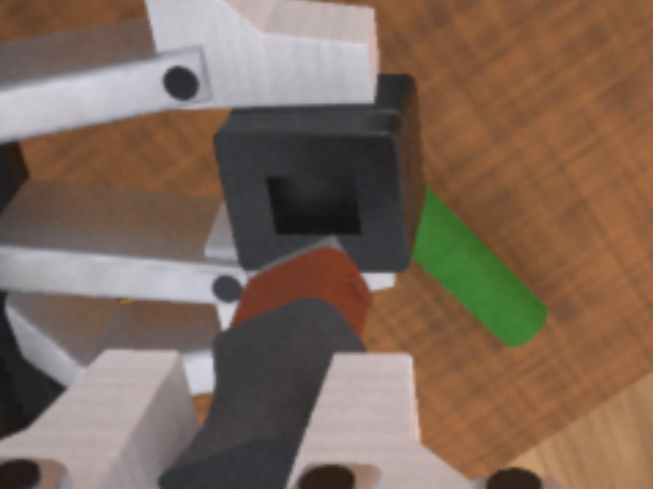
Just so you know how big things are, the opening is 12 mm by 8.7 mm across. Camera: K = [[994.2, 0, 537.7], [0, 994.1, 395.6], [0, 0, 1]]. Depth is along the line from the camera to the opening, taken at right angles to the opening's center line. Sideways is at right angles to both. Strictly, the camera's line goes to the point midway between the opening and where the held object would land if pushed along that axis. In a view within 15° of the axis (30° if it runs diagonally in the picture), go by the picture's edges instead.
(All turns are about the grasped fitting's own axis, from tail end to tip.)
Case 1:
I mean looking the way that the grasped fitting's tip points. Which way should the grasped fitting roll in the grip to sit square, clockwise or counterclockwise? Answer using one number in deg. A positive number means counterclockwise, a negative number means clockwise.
-24
